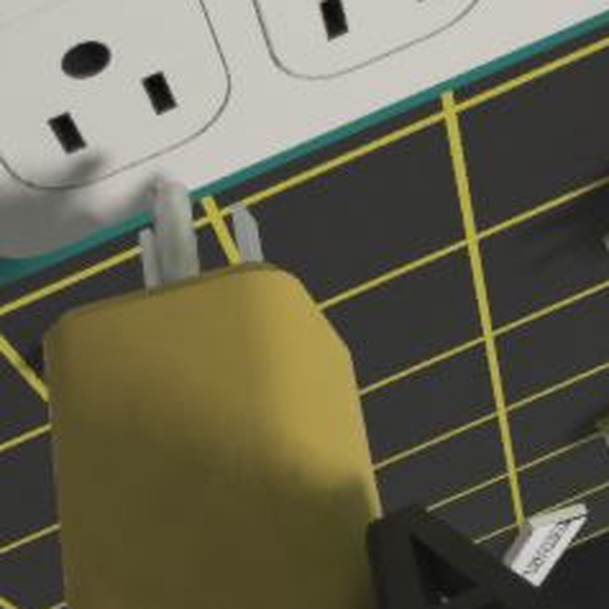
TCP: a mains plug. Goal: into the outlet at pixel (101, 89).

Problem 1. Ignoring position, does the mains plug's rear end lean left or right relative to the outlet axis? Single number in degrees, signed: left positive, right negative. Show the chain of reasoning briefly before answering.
Tip at [184, 209]
50 mm back along its center line: [242, 601]
If it were straight, that would be at [329, 560]
The difference has a component of 97.0 px left
At about 9.15 px/mm, that's 97.0 / 9.15 = 10.6 mm
Its rear end leans asin(10.6 / 50) = 12° that way, so its tip points right
Answer: +12
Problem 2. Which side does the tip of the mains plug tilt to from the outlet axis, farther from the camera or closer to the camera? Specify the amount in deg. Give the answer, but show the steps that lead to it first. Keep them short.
If it were straight, the mains plug would be seen about 55° from end-on
It's seen about 62° from end-on
Its rear end leans 62 - 55 = 7° farther from the camera, so its tip points closer to the camera
Answer: Closer, 7 degrees
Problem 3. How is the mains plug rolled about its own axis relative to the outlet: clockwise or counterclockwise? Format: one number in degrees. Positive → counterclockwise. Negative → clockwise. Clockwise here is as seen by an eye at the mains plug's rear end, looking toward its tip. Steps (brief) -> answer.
Across its tip, its midline runs from [132, 224] to [237, 194]
Matched to the outlet, that would run from [130, 221] to [238, 196]
So it's rolled about 6° counterclockwise
Answer: +6
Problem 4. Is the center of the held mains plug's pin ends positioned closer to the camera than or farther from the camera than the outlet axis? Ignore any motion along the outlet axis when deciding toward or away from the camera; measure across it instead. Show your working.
Tip at [184, 209], outlet at [101, 89]
Gap along the axis ≈ 12.0 mm
Pushed straight in, it lands at [156, 140]
Its miss has a component of 67.8 px farther from the camera
Scale that way ≈ 5.06 px/mm
Offset = 67.8 / 5.06 = 13.4 mm
Answer: Farther
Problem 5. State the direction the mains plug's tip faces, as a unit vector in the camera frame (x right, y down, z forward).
[-0.15, -0.89, 0.43]
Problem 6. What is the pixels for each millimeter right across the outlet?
8.1
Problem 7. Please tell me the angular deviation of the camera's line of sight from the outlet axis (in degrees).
49 degrees
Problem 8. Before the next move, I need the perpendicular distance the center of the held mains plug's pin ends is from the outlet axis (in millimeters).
14.0 mm
